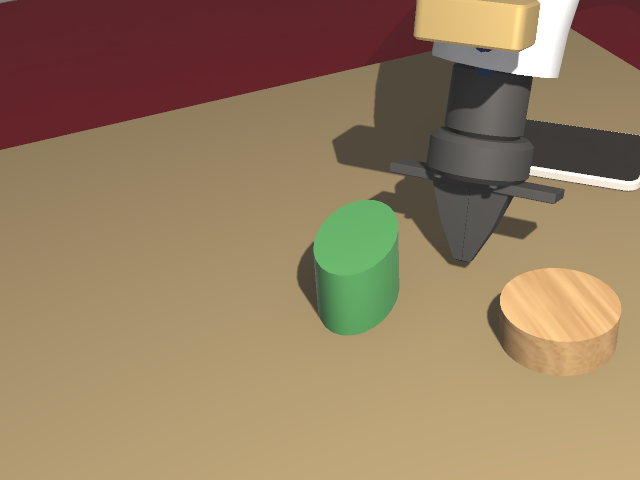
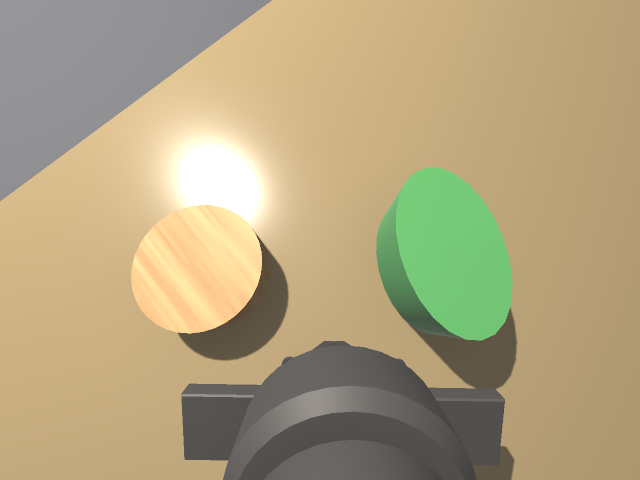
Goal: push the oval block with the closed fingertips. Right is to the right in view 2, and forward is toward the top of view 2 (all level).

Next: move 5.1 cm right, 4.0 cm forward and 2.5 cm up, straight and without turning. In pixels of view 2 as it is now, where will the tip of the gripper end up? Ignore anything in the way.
(443, 260)

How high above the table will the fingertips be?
3.4 cm

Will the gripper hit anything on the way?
Yes.
